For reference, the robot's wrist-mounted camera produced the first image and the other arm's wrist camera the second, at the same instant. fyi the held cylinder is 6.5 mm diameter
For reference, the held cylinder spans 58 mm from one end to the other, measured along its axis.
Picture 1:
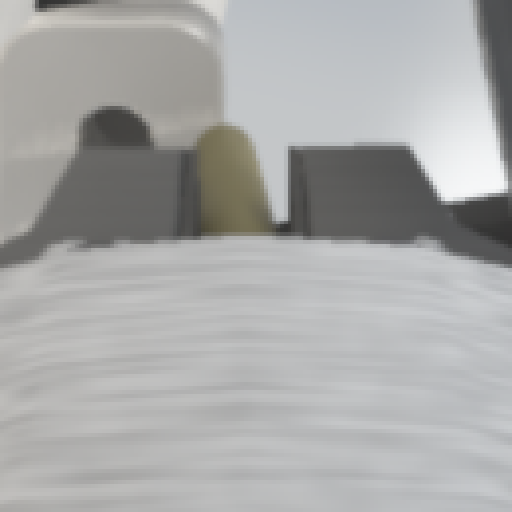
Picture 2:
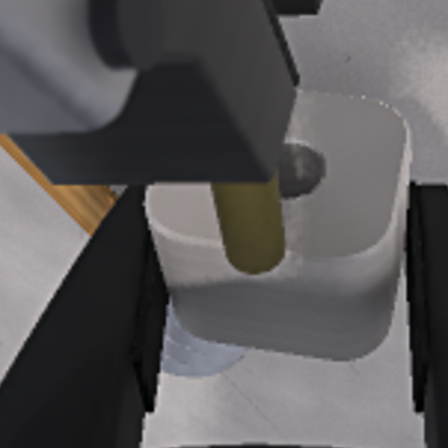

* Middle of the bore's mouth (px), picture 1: [114, 145]
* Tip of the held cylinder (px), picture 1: [224, 155]
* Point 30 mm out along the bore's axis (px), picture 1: [82, 219]
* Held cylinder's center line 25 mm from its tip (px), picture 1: [234, 216]
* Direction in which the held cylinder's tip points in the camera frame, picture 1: [-0.04, -0.08, 1.00]
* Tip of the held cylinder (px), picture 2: [255, 248]
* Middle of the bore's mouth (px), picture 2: [288, 168]
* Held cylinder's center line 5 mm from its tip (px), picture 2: [251, 221]
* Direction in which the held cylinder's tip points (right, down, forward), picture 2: [0.03, 0.52, 0.85]
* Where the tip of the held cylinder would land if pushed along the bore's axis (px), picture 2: [255, 249]
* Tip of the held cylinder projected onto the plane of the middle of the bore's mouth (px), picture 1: [224, 154]
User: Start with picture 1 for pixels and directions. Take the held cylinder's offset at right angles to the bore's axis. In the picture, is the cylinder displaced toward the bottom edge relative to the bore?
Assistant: Yes
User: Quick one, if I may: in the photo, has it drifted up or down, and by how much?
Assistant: Down, 1.0 mm
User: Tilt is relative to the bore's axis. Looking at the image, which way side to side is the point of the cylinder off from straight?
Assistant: Left
